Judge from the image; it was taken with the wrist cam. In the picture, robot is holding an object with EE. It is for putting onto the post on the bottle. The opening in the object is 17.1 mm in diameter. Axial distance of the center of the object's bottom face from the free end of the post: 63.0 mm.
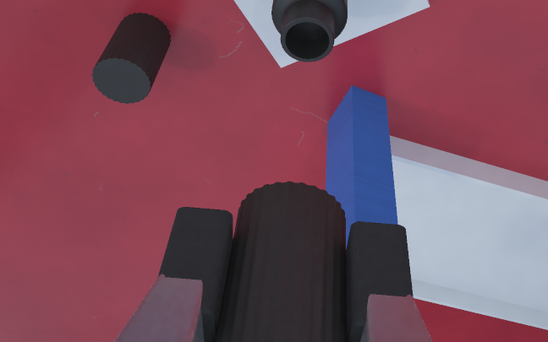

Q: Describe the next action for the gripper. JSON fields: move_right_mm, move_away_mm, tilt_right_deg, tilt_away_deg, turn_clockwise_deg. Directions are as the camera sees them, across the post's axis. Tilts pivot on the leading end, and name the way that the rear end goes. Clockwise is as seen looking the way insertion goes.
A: {"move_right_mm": 0.0, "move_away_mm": 0.4, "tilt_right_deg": 0, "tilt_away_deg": 0, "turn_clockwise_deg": 0}
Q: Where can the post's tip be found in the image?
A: [307, 40]
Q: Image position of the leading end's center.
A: [291, 217]
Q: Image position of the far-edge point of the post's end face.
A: [305, 62]
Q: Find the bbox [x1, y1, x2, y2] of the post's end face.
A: [280, 17, 334, 62]
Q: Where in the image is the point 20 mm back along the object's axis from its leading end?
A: [283, 312]
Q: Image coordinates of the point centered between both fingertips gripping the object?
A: [289, 248]
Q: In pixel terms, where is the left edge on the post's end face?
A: [280, 38]
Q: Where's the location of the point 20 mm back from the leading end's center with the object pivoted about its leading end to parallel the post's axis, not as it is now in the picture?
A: [283, 312]
